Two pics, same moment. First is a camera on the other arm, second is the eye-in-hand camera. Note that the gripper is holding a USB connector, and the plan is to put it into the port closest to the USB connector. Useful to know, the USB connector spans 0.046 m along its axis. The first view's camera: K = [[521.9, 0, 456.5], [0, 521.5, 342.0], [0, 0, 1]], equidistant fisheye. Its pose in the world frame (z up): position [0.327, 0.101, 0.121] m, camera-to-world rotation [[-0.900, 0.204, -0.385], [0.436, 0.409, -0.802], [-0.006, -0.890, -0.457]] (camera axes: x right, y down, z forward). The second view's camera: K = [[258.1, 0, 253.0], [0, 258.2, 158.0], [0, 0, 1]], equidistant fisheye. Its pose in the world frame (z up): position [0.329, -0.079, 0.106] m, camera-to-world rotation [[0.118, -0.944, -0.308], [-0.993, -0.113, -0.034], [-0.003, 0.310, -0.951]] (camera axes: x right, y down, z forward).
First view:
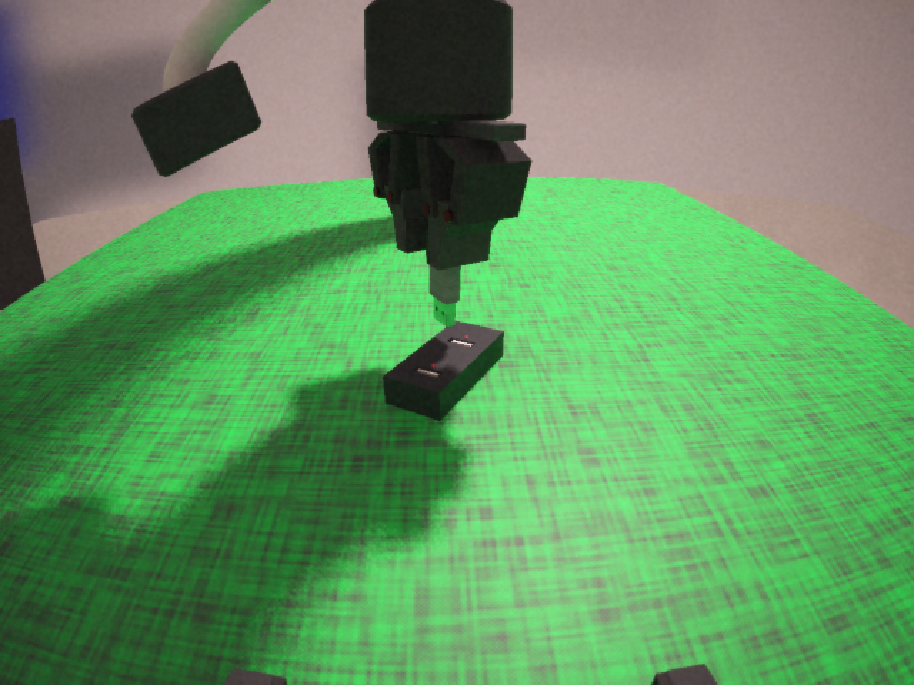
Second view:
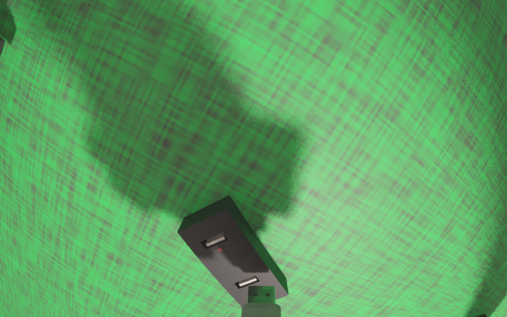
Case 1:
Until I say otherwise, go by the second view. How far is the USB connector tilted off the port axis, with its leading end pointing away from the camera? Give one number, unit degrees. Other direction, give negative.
-1
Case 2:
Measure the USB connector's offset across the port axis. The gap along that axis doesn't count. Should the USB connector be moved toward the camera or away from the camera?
away from the camera
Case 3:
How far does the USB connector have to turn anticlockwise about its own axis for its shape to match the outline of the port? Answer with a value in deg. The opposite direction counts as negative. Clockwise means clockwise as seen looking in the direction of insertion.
29
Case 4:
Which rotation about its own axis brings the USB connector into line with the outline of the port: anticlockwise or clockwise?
anticlockwise
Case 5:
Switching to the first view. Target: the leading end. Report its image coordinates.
x=443, y=321
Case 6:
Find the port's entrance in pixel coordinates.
x=461, y=342
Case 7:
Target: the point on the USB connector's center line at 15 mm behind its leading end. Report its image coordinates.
x=444, y=290
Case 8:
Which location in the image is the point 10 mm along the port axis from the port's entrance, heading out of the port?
x=461, y=322
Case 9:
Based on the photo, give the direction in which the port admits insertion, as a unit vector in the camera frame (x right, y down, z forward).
[0.01, 0.89, 0.46]
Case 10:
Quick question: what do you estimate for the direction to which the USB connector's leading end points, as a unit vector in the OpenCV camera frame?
[-0.03, 0.88, 0.47]
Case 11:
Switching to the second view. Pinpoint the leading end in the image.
x=261, y=288
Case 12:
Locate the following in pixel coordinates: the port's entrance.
x=246, y=282
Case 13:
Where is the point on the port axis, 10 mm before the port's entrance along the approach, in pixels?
x=246, y=297
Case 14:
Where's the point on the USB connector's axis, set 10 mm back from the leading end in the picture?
x=261, y=305
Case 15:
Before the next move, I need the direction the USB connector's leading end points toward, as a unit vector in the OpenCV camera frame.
[0.03, -0.33, 0.94]
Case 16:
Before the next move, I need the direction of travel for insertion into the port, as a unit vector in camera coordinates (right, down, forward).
[0.00, -0.31, 0.95]
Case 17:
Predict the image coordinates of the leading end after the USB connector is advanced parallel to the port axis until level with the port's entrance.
x=261, y=275
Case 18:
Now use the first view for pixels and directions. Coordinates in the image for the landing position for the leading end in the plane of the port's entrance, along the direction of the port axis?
x=444, y=339
